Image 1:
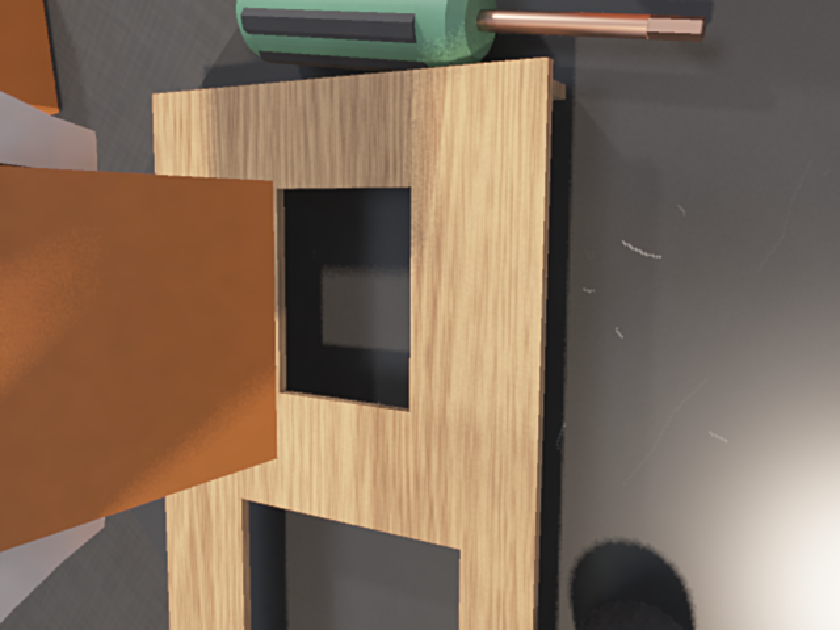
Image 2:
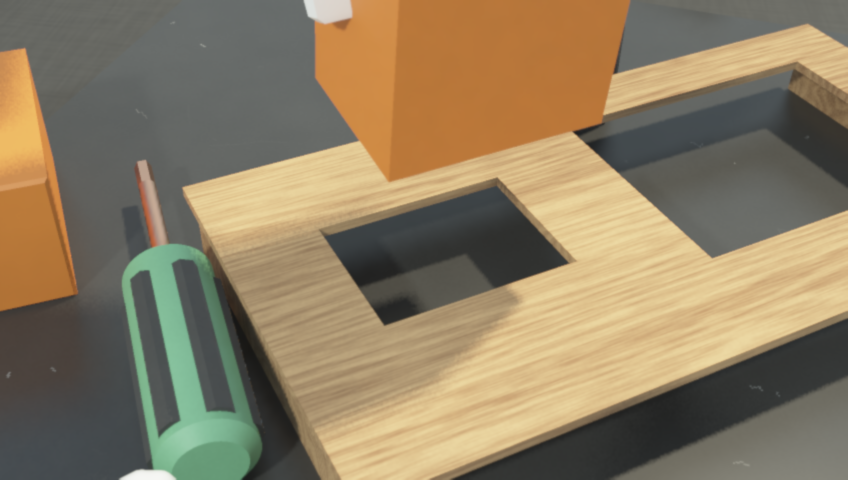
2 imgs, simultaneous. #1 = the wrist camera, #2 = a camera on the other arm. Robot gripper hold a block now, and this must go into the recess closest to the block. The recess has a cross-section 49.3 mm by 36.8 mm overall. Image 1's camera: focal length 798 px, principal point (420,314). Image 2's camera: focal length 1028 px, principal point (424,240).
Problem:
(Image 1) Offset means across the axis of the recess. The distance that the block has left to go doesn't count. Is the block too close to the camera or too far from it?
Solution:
Too far
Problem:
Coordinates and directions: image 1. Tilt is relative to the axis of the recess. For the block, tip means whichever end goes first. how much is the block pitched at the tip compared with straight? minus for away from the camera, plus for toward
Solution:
+6°
